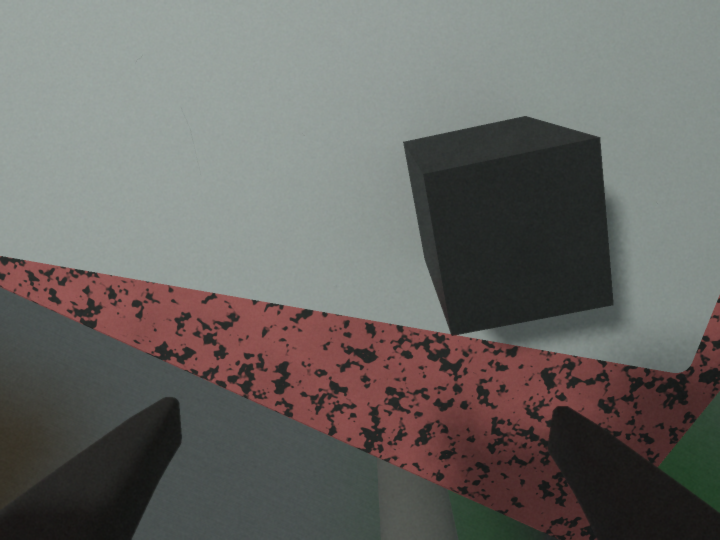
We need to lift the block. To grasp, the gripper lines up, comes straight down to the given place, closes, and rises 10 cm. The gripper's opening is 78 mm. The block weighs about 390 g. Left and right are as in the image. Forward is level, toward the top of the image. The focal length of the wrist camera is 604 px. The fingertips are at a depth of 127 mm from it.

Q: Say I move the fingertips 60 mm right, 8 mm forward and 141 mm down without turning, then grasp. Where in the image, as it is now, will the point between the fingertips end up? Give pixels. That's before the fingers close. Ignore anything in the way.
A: (500, 224)

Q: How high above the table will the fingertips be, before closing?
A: 71 mm

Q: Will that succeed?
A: Yes
